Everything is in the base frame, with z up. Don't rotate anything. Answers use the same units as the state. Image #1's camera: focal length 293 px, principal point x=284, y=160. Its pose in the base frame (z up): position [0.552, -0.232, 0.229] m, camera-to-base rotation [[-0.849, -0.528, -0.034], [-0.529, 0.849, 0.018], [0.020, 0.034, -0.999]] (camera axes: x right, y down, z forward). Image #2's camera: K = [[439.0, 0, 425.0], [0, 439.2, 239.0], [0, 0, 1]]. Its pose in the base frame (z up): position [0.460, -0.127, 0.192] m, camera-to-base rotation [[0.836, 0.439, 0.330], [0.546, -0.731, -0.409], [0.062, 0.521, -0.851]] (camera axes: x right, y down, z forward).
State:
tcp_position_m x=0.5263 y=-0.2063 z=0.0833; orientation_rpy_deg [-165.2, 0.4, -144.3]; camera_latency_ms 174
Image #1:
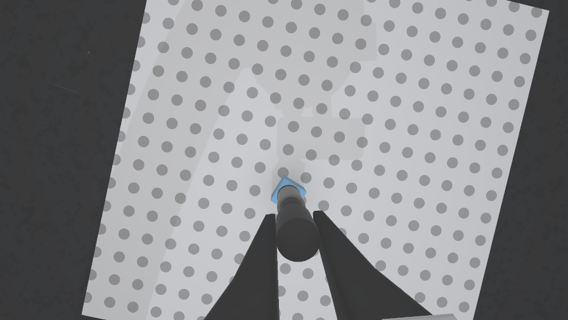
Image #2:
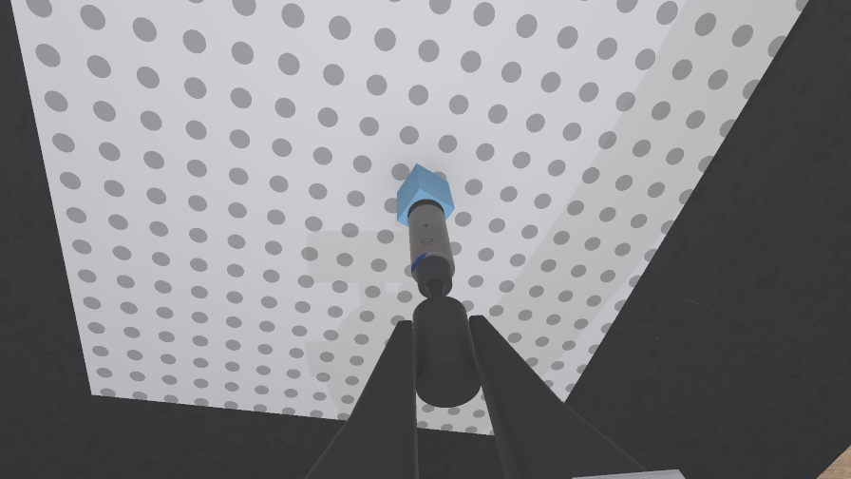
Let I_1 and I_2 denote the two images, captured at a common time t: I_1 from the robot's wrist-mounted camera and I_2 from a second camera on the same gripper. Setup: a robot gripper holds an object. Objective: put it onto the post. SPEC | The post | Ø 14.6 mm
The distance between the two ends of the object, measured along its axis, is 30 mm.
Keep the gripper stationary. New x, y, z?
x=0.5263 y=-0.2063 z=0.0833
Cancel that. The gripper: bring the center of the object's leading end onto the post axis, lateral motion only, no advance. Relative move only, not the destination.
x=0.0005 y=-0.0008 z=0.0000
